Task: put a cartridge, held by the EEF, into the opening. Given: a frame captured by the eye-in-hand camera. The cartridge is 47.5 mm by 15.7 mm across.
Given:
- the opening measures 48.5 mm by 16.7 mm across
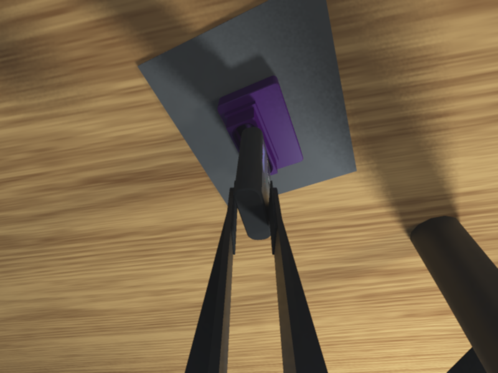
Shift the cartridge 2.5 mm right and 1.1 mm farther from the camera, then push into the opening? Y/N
No. That move goes the wrong way. Swing the cartridge's back end 2.9 deg right and 3.4 deg closer to the camera, pivoting on its leading end. Twist it 10.2 deg counterclockwise, as seen from its back end. Shift the cartridge 2.5 mm left and 1.1 mm farther from the camera. Then guide it straight in.
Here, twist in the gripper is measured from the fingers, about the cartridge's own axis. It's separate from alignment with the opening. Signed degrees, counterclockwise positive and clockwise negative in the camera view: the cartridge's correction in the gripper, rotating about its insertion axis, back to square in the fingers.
-12.3°
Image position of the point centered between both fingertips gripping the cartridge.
(253, 194)
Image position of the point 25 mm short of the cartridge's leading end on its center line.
(255, 173)
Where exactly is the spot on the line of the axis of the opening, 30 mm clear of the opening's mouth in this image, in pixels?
(254, 174)
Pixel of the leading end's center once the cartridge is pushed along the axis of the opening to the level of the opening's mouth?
(256, 150)
